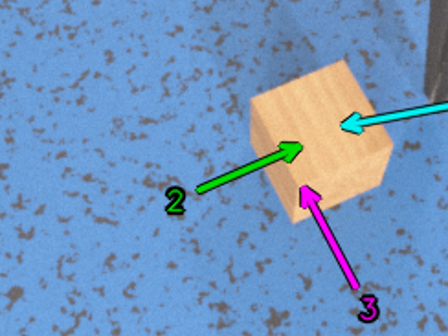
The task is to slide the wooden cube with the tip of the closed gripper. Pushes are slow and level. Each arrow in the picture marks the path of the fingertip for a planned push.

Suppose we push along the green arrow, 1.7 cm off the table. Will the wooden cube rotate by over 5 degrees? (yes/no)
no
